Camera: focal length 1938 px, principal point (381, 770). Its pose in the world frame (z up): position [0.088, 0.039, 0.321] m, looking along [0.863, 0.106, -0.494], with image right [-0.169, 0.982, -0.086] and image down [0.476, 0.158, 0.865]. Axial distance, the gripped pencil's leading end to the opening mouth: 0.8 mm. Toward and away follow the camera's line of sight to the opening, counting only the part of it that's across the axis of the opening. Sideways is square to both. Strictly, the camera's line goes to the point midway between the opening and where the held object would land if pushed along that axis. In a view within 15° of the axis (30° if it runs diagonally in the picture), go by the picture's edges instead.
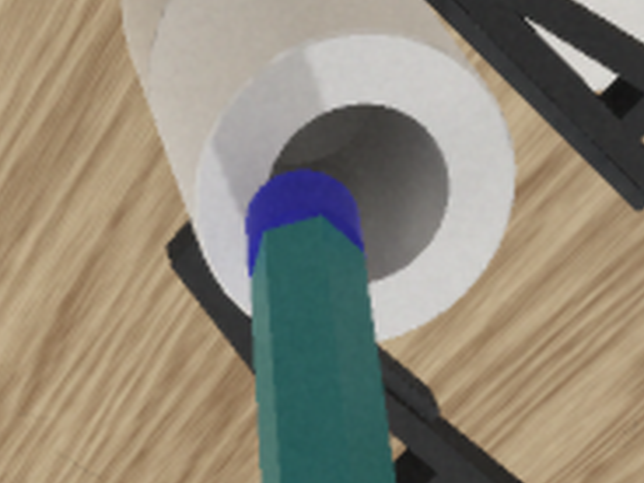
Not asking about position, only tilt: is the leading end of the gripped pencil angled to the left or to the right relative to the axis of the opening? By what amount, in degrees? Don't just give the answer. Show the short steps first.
Leading end at (302, 218)
30 mm back along its center line: (319, 402)
If it were straight, that would be at (375, 374)
The difference has a component of 63.0 px to the left
At about 12.72 px/mm, that's 63.0 / 12.72 = 5.0 mm
Its tail end leans asin(5.0 / 30) = 10° that way, so its leading end points to the right
So: 10° right
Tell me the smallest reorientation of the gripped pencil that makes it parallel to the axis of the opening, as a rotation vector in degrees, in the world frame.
[-7, -6, -2]
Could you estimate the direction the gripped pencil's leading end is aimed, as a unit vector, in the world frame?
[0.30, -0.11, -0.95]
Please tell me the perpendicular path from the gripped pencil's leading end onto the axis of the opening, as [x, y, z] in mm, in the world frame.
[-1.5, 4.9, -2.0]
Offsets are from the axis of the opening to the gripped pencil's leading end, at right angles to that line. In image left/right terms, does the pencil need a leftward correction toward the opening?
No
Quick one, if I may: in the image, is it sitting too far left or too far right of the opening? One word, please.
left
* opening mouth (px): (358, 197)
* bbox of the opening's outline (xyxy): [265, 103, 448, 285]
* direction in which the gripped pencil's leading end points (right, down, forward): [-0.08, -0.69, 0.72]
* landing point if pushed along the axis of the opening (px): (300, 214)
